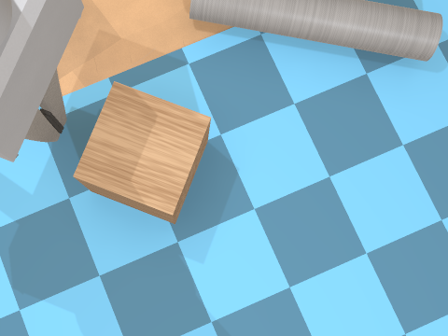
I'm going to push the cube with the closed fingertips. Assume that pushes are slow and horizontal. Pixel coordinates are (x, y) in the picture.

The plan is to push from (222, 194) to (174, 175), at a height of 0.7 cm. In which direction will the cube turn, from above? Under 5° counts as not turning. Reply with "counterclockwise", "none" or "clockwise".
none
